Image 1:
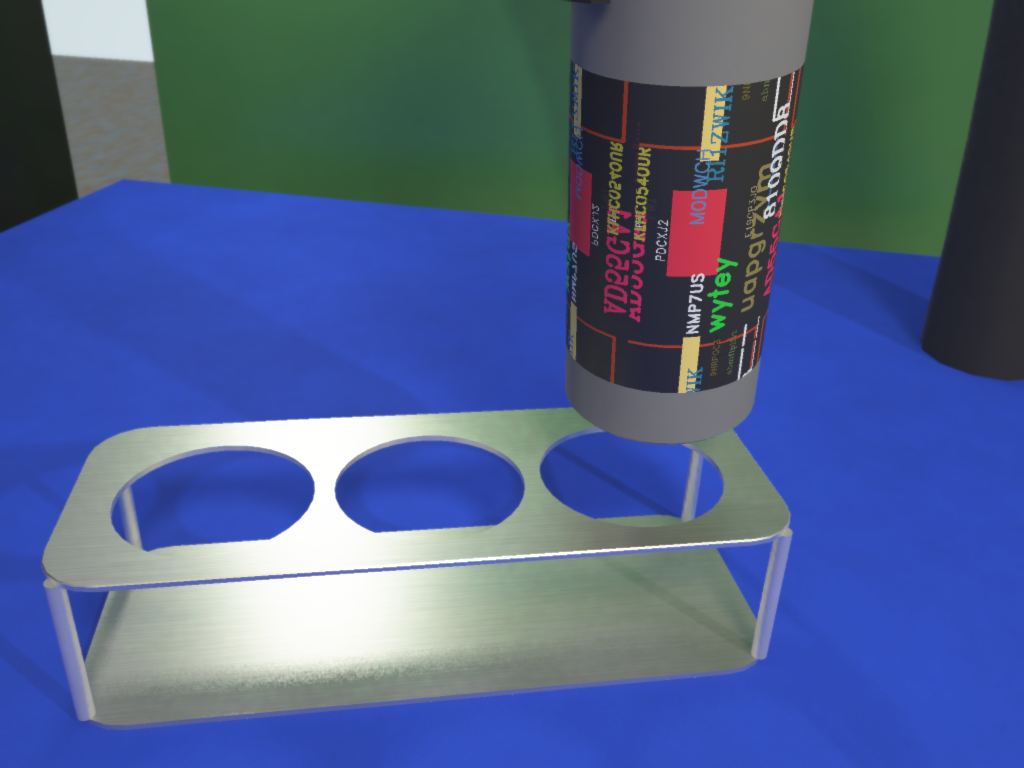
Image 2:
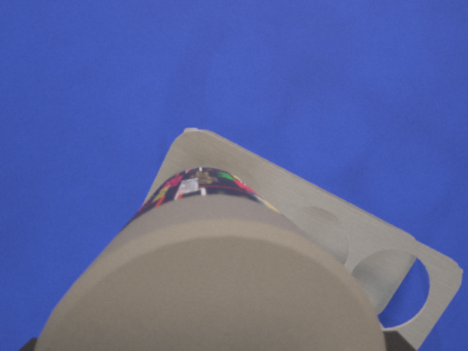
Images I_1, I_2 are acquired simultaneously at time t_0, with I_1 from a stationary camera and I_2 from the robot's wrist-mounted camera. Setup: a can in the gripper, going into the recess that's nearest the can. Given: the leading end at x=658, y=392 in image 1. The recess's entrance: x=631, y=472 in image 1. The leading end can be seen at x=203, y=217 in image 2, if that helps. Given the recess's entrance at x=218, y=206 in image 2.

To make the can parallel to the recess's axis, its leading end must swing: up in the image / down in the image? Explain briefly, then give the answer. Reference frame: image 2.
Leading end at x=203, y=217
50 mm back along its center line: x=206, y=245
If it were straight, that would be at x=193, y=252
The difference has a component of 5.8 px up in the image
At about 2.39 px/mm, that's 5.8 / 2.39 = 2.4 mm
Its rear end leans asin(2.4 / 50) = 3° that way, so its leading end points down in the image
=> Up
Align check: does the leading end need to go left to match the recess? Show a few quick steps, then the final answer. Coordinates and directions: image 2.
Leading end at x=203, y=217, recess at x=218, y=206
Gap along the axis ≈ 27.2 mm
Pushed straight in, it lands at x=207, y=205
Its miss has a component of 11.4 px left
Scale that way ≈ 1.57 px/mm
Offset = 11.4 / 1.57 = 7.3 mm
=> No
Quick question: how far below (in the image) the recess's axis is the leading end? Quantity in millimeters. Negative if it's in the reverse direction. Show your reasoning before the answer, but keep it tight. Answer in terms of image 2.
Leading end at x=203, y=217, recess at x=218, y=206
Gap along the axis ≈ 27.2 mm
Pushed straight in, it lands at x=207, y=205
Its miss has a component of 1.3 px up in the image
Scale that way ≈ 1.52 px/mm
Offset = 1.3 / 1.52 = 0.9 mm
=> -0.9
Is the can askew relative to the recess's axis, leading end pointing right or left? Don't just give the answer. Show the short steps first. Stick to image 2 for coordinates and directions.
Leading end at x=203, y=217
50 mm back along its center line: x=206, y=245
If it were straight, that would be at x=193, y=252
The difference has a component of 12.5 px right
At about 2.52 px/mm, that's 12.5 / 2.52 = 5.0 mm
Its rear end leans asin(5.0 / 50) = 6° that way, so its leading end points left
=> Left
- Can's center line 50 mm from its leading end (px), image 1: x=670, y=245
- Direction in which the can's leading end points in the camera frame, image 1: [0.02, 0.84, 0.54]
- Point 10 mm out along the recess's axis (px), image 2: x=217, y=210
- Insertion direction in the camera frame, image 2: [-0.02, -0.17, 0.98]
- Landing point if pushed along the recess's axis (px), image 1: x=649, y=466
